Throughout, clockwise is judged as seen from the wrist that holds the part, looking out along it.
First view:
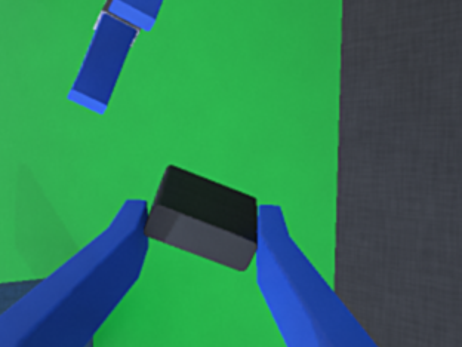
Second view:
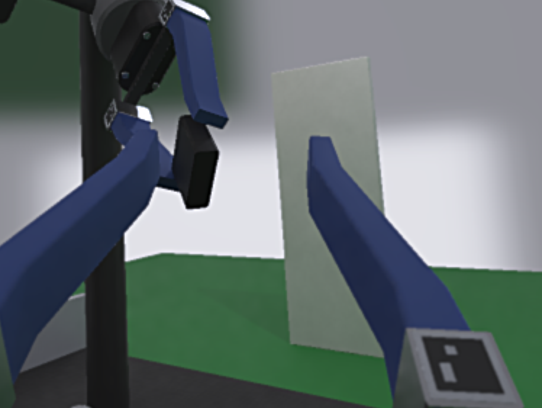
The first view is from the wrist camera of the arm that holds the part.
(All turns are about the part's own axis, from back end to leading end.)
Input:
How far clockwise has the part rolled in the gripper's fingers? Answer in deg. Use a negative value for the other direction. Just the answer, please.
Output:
21
